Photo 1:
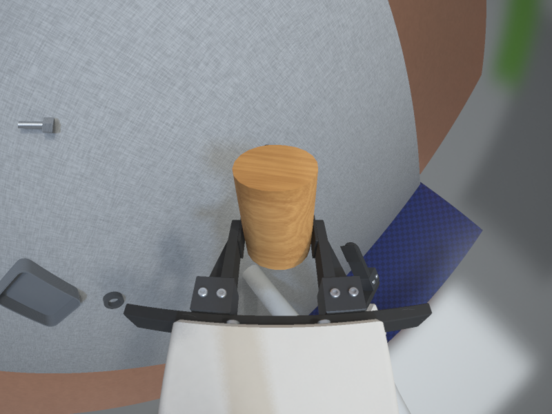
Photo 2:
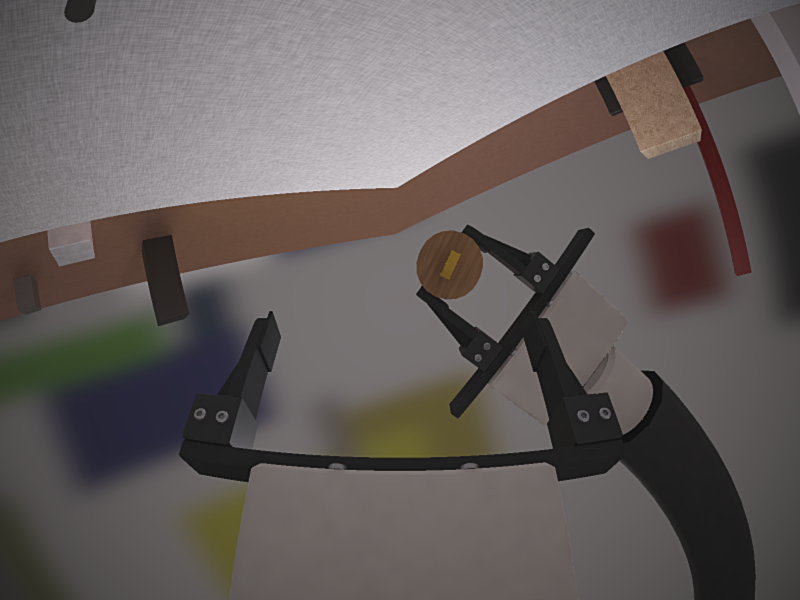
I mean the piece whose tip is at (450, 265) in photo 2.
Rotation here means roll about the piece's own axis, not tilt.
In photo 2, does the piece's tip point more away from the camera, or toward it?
toward
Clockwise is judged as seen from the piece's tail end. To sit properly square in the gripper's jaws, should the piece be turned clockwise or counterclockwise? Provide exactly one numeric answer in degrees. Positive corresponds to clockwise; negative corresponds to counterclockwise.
-12
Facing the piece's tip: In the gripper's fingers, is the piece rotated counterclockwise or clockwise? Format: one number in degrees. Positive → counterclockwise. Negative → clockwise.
12
